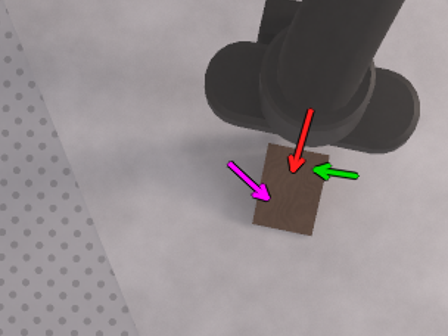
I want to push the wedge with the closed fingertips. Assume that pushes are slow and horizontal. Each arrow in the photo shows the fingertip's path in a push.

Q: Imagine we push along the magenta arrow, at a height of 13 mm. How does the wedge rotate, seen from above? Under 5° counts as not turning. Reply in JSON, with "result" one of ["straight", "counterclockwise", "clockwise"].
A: {"result": "counterclockwise"}
